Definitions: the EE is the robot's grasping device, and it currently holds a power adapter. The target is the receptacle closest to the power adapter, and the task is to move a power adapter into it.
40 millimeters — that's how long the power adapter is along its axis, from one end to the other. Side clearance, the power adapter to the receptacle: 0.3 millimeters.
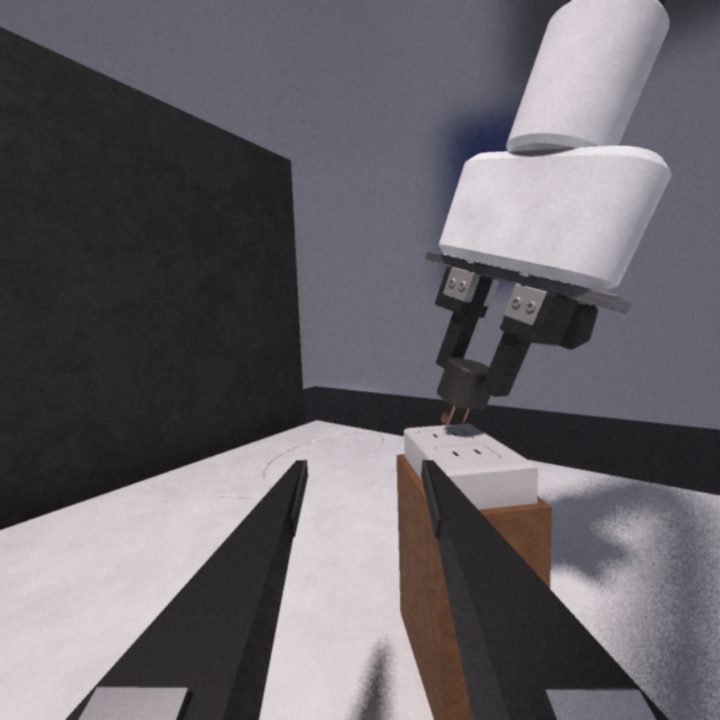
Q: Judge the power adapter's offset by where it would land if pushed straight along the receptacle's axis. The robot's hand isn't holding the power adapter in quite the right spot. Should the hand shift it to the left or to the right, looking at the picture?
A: It should shift it to the left.
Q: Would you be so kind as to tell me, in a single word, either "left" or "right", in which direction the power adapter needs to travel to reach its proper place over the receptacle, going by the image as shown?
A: left
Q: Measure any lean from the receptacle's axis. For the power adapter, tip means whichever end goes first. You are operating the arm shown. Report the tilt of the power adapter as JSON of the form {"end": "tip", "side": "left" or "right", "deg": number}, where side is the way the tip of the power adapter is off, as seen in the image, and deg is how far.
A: {"end": "tip", "side": "left", "deg": 19.3}
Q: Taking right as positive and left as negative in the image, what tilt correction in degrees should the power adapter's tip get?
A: 19.3°
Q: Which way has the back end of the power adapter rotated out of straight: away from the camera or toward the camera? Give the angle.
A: Toward the camera, 7.2°
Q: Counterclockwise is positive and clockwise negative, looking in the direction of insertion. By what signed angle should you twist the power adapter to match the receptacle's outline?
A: -19.2°
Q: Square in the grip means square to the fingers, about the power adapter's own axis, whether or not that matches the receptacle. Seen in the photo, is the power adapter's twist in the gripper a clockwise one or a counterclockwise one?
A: It's a clockwise twist.
